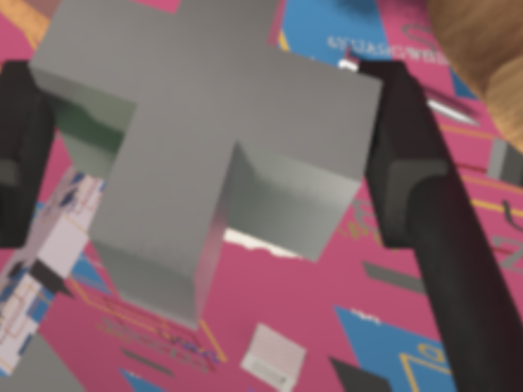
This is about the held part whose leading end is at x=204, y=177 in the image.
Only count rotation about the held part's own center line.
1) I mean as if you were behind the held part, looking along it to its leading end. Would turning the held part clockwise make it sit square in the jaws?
no
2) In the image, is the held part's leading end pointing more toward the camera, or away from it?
away
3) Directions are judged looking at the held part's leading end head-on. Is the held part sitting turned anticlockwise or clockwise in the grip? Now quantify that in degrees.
19 degrees anticlockwise
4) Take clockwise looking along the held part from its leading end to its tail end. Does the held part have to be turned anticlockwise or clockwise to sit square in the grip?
clockwise
